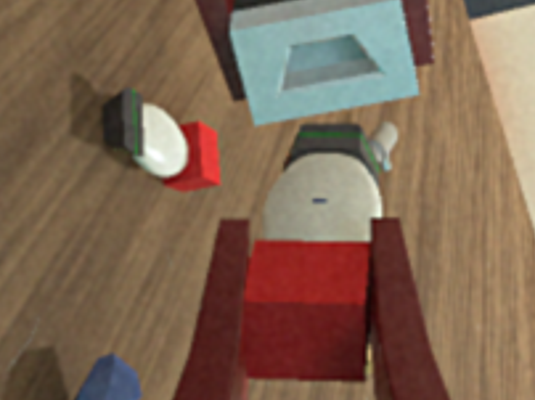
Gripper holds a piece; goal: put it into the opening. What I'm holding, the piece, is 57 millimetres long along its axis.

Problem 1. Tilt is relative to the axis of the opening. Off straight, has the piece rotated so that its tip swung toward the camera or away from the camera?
Away from the camera
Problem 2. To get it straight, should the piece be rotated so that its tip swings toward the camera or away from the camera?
Toward the camera
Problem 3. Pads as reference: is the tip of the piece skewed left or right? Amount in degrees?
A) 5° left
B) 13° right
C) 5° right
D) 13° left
C
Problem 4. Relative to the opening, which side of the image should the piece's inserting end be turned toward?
Left
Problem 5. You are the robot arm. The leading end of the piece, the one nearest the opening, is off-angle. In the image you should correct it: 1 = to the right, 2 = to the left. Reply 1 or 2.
2
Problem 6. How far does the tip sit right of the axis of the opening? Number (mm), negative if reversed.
1
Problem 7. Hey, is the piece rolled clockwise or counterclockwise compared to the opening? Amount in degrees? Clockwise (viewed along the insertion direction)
10° clockwise
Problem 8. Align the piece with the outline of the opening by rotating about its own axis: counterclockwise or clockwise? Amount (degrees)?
10° counterclockwise
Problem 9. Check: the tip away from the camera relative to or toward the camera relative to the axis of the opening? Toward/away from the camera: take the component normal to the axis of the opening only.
away
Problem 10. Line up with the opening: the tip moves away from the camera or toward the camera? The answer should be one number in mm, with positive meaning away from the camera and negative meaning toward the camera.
-4
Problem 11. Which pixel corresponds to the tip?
(332, 138)
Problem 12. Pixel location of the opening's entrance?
(325, 63)
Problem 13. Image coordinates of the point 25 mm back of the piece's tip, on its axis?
(322, 211)
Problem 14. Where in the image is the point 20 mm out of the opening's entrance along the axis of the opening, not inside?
(327, 116)
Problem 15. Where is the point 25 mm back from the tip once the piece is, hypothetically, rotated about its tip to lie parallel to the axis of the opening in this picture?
(335, 222)
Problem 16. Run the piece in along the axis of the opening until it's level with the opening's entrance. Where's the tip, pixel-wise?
(329, 78)
